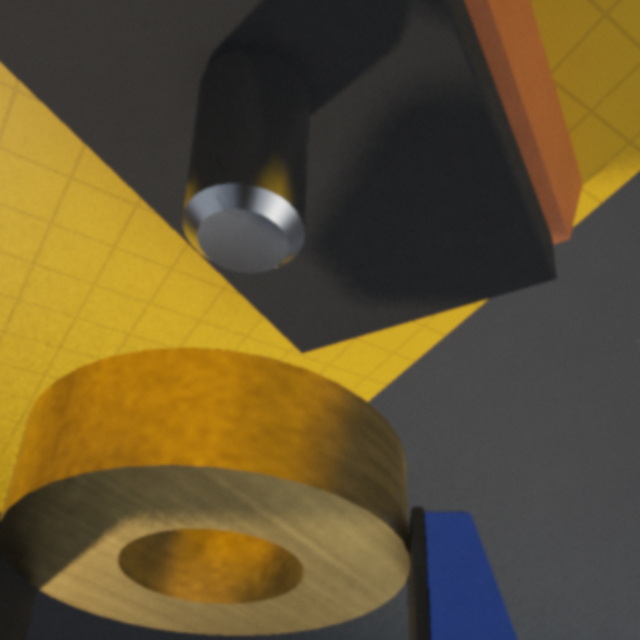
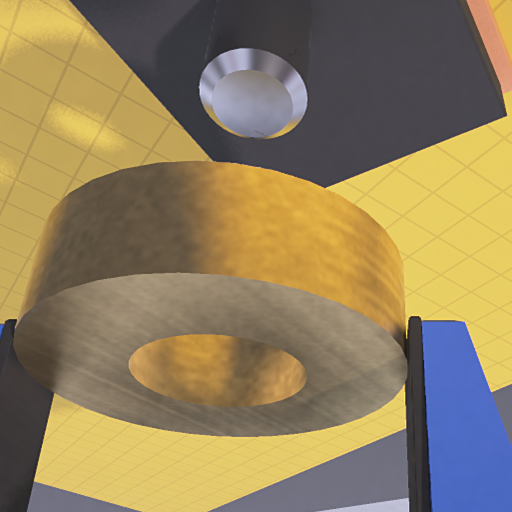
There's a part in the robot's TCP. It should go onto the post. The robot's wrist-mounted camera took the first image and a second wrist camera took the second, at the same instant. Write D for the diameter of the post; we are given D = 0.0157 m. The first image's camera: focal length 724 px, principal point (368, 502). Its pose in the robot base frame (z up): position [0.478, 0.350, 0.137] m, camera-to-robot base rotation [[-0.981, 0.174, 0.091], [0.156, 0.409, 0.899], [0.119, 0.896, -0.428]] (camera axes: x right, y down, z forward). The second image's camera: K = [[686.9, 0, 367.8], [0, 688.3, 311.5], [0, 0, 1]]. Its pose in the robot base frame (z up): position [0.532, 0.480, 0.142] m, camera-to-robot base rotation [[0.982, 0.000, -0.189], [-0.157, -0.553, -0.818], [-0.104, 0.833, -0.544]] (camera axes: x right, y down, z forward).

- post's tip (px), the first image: (243, 243)
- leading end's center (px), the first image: (223, 468)
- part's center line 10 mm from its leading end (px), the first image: (215, 549)
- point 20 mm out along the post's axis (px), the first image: (231, 376)
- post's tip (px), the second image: (252, 105)
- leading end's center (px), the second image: (230, 277)
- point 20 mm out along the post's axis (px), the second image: (239, 202)
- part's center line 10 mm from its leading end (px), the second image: (221, 354)
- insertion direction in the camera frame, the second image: [-0.02, -0.80, 0.60]
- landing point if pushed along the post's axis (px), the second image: (252, 106)
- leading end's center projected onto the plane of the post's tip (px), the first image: (243, 241)

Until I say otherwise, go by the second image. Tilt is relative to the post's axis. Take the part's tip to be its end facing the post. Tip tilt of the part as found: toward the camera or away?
As found, the tip is tilted 7.3° toward the camera.

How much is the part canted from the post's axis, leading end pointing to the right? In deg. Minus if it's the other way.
-1.2

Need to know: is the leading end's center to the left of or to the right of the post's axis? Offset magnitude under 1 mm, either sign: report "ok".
ok
